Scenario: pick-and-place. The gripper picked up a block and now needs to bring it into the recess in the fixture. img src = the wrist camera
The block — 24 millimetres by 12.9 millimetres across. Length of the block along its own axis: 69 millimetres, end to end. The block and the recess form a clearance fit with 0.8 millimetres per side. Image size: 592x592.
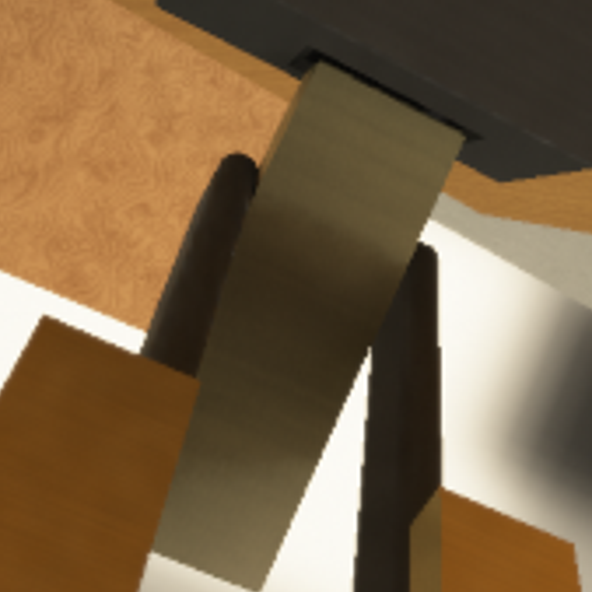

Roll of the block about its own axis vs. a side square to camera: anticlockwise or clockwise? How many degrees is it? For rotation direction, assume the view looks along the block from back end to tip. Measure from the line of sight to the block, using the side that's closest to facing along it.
Clockwise, 9.5°

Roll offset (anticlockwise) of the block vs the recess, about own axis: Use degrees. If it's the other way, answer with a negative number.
0.0

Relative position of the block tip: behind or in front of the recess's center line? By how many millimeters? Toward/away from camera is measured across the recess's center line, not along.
Can't tell exactly from this view: somewhere between 3.0 mm in front and 8.0 mm behind. A closer look or another angle would help.

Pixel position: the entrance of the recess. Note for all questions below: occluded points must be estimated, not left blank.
(383, 100)

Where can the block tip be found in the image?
(384, 102)

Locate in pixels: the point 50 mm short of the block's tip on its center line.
(236, 417)

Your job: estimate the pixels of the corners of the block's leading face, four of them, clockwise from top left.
(308, 73), (323, 60), (462, 132), (439, 140)

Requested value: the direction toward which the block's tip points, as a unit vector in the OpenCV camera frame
[0.41, -0.89, 0.20]

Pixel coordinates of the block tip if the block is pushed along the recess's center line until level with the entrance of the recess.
(384, 101)

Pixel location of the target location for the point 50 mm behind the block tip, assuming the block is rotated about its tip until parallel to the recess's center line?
(235, 417)
